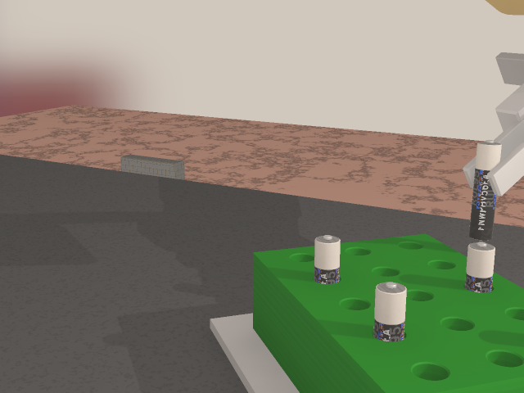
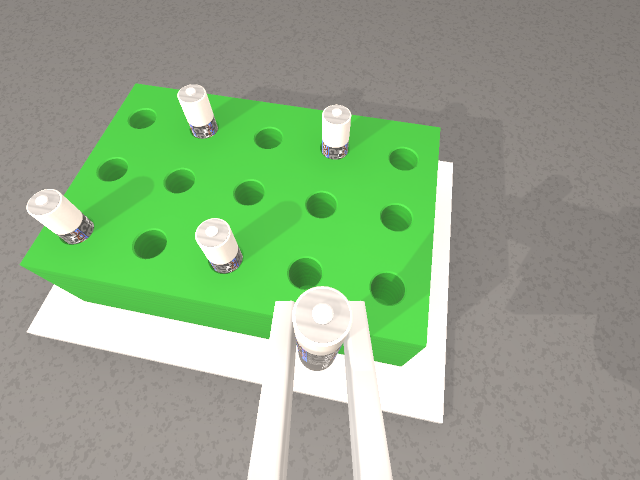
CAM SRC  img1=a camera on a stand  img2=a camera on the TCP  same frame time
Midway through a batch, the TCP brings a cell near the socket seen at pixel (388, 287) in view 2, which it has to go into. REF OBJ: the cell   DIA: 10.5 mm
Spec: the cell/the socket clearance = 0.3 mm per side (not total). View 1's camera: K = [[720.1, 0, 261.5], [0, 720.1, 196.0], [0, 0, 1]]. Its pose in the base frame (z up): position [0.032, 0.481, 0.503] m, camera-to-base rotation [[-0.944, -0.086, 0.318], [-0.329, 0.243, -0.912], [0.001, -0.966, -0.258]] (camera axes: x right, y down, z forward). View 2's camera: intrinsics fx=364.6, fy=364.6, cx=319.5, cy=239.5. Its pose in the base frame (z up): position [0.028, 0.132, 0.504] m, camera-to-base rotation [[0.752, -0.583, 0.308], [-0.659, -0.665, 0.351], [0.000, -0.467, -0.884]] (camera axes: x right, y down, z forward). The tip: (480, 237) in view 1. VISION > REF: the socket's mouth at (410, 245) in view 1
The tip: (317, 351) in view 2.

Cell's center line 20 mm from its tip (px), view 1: (484, 195)
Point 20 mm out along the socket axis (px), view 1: (412, 204)
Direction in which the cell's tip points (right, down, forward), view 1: [-0.03, 0.98, 0.21]
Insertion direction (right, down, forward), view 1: [0.00, 0.97, 0.26]
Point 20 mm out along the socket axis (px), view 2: (400, 262)
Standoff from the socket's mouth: 7.0 mm
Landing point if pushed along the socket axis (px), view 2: (317, 356)
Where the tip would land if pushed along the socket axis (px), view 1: (479, 251)

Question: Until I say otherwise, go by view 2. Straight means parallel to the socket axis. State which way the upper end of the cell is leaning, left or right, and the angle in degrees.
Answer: Right, 3 degrees

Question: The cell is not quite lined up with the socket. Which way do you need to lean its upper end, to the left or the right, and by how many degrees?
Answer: To the left, 3°

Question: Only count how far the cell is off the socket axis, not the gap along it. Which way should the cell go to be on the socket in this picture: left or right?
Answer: right

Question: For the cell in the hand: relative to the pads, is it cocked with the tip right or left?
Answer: Left

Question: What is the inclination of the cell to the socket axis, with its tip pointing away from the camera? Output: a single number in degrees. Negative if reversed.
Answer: 2

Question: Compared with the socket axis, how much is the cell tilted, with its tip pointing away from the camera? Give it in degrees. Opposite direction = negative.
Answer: 2

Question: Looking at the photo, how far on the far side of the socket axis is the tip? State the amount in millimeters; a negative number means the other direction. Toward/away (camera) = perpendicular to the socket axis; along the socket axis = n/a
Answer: -27.8
